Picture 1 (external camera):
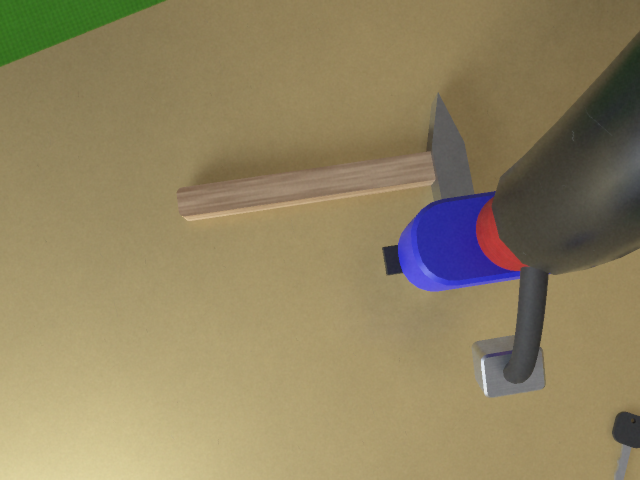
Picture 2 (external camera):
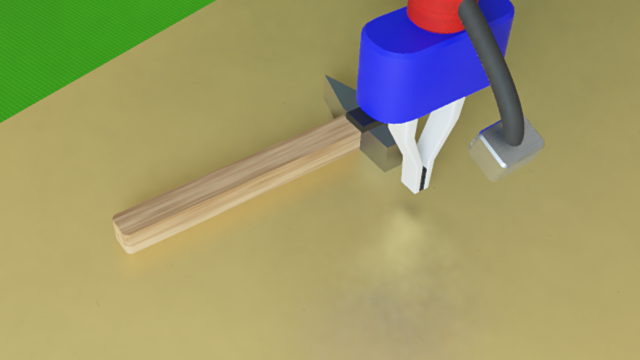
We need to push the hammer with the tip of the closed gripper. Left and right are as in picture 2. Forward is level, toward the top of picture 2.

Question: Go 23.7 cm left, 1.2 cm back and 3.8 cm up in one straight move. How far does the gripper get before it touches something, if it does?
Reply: All the way
